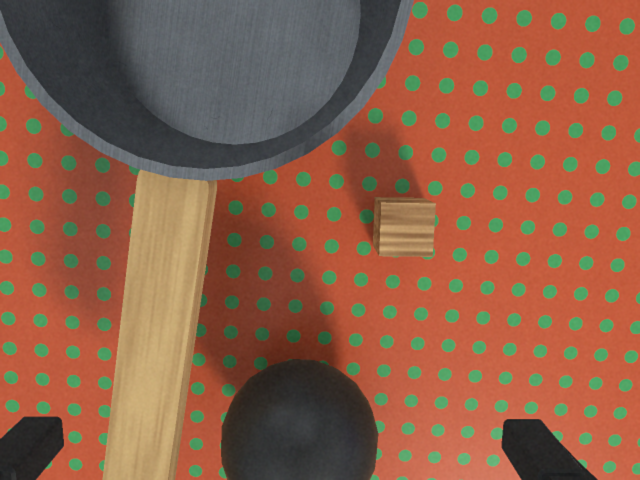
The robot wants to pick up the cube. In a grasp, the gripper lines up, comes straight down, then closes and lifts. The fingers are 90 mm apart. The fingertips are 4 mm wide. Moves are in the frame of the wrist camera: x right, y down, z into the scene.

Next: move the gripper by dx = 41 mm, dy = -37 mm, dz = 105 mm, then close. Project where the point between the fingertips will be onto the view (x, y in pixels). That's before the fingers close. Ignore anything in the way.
[401, 247]

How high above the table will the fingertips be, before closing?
7 mm

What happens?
It's held firmly, and lifts cleanly.

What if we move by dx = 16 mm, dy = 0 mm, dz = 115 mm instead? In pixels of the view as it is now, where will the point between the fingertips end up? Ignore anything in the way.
[340, 330]

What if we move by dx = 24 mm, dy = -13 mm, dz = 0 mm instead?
[402, 368]

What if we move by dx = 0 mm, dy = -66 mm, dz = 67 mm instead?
[298, 161]
